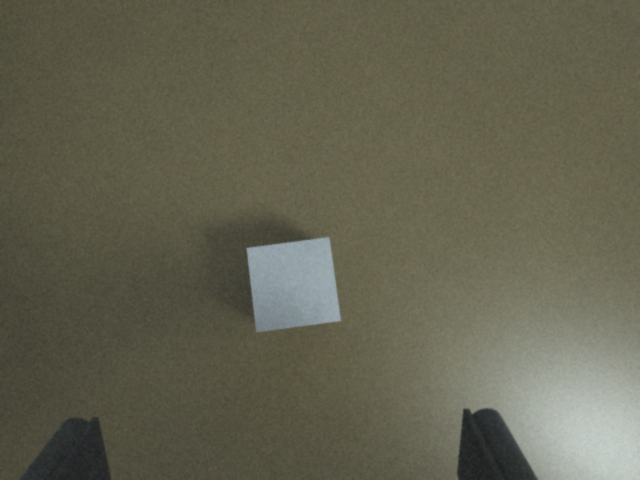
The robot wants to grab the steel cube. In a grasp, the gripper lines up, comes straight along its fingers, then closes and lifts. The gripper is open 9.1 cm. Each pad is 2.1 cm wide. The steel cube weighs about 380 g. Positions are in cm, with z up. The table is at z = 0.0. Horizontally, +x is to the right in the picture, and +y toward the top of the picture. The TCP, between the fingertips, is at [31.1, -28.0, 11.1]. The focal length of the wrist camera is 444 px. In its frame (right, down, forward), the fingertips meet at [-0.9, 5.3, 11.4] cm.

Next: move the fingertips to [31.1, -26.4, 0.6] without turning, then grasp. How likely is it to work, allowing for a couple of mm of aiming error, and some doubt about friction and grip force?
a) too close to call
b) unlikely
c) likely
a

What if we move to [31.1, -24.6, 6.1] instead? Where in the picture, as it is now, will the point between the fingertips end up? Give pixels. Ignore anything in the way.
[294, 306]

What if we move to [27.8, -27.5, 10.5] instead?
[161, 420]

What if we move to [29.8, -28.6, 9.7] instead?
[239, 449]

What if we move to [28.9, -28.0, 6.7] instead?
[230, 404]
